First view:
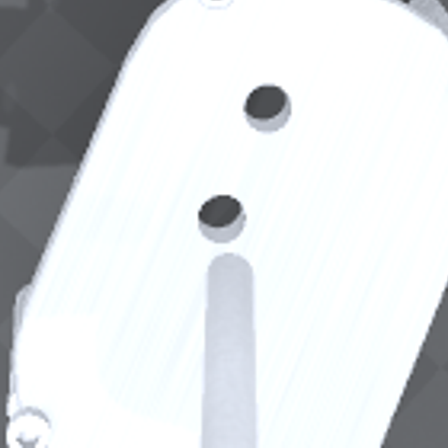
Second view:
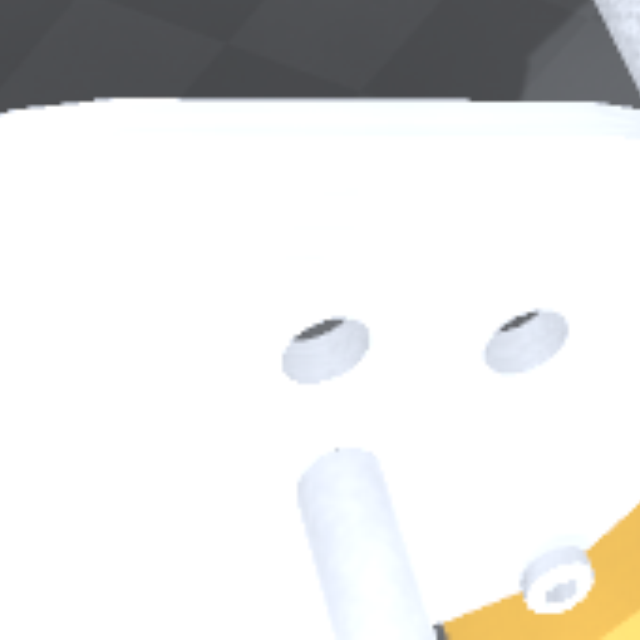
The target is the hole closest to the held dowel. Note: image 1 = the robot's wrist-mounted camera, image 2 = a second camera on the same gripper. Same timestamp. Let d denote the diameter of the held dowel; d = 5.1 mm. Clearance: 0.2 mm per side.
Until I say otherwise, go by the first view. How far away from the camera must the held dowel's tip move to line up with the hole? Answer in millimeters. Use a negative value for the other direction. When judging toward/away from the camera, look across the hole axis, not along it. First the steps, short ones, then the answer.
The first view: tip at x=230, y=274, hole at x=221, y=219
The second view: tip at x=337, y=478, hole at x=326, y=351
Let g be the gap along the axis, d the offset away from the first view's camera, and s the offset to the right in the first view
s ≈ -0.3 mm
In the first view it looks 5.1 mm out along the axis: 0.52 g + 0.85 d = 5.1
In the second view it looks 6.1 mm out along the axis: 0.83 g + 0.05 d + 0.55 s = 6.1
Solving: g = 7.5 mm, d = 1.4 mm
So: -1.4
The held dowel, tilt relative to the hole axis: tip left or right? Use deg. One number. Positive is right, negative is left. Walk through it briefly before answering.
Tip at x=230, y=274
20 mm back along its center line: x=229, y=419
If it were straight, that would be at x=259, y=416
The difference has a component of 30.5 px left
At about 11.06 px/mm, that's 30.5 / 11.06 = 2.8 mm
Its rear end leans asin(2.8 / 20) = 8° that way, so its tip points right
So: 8
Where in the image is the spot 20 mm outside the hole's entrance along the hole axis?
x=247, y=342
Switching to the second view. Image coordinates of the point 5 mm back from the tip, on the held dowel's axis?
x=360, y=557
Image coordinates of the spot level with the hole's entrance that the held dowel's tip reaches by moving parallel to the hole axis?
x=301, y=359
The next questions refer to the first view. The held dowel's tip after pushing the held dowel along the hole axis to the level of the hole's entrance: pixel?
x=221, y=232
